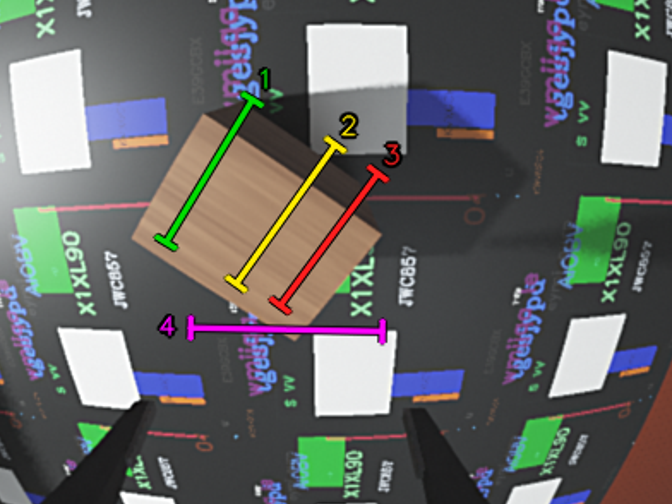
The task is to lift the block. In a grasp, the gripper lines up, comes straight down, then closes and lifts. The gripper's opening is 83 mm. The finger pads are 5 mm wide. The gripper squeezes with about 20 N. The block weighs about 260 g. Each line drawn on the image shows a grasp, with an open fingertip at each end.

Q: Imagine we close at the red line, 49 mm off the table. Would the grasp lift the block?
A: Yes
